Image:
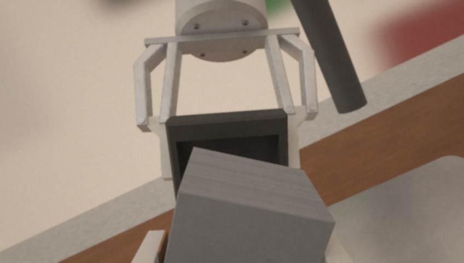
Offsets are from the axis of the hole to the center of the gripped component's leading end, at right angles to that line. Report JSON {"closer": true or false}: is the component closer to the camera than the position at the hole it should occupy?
{"closer": false}
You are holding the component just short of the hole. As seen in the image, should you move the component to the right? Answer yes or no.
No
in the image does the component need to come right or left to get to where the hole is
left
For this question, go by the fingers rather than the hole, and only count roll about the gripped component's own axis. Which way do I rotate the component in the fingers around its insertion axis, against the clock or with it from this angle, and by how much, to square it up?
Against the clock, 16°
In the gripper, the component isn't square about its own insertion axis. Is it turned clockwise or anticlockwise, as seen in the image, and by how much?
clockwise, 16°
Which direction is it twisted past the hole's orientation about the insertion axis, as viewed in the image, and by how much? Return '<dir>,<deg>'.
clockwise,17
